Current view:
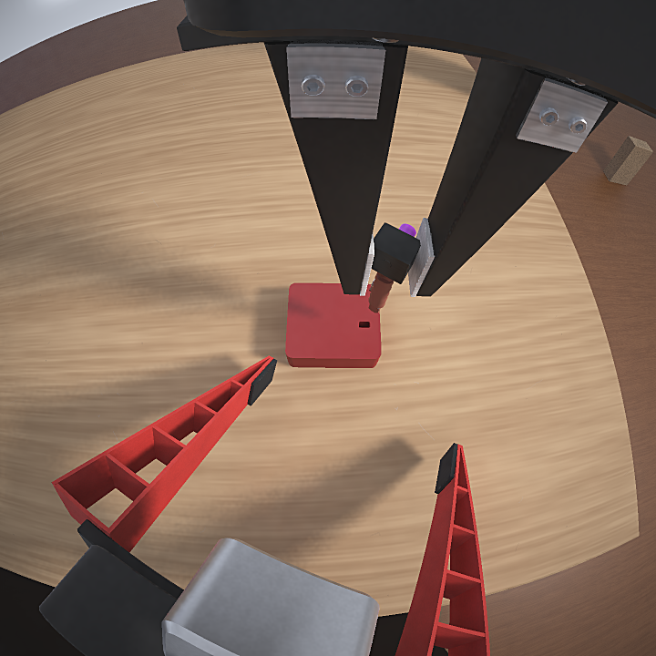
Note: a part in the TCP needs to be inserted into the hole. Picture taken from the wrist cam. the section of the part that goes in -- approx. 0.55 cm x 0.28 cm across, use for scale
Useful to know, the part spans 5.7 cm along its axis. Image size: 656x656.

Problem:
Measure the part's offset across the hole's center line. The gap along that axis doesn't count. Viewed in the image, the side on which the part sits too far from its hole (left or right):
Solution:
Right

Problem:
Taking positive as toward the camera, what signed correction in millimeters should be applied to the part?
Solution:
-2 mm

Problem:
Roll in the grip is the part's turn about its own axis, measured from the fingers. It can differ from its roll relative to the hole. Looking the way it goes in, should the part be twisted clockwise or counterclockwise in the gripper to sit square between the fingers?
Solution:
It should be twisted counterclockwise in the gripper.

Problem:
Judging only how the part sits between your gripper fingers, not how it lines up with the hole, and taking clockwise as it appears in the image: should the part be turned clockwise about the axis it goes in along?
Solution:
No

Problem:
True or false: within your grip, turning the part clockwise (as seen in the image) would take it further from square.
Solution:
True

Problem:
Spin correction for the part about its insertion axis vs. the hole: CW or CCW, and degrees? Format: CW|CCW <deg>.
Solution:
CCW 30
